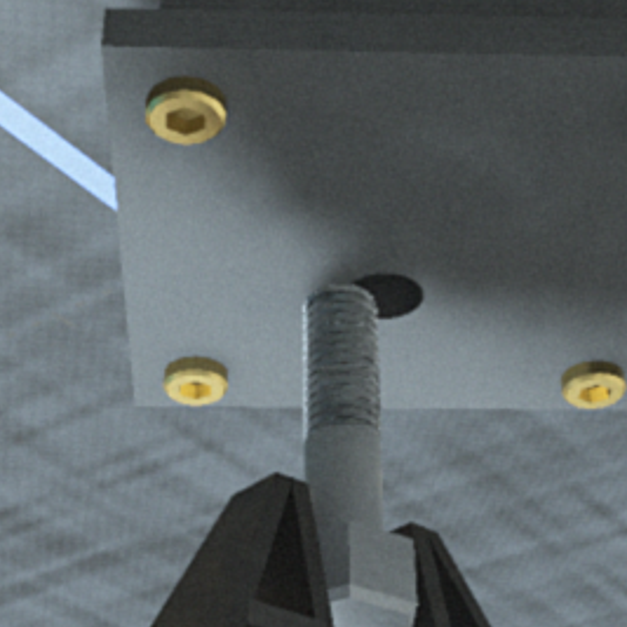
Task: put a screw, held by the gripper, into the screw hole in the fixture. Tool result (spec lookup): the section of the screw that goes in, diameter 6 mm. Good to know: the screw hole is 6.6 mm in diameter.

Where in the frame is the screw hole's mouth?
[383, 296]
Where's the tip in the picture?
[340, 304]
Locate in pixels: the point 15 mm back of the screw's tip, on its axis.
[343, 468]
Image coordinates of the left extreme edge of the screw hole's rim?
[342, 298]
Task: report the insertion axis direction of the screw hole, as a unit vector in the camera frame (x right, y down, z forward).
[-0.02, -0.76, 0.65]
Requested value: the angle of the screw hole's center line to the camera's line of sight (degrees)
56
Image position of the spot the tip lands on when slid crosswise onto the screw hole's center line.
[383, 299]
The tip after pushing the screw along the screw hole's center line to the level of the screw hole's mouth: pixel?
[340, 302]
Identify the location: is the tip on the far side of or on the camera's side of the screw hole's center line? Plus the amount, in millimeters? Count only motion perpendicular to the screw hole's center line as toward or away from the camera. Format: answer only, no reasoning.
0.5 mm to the far side
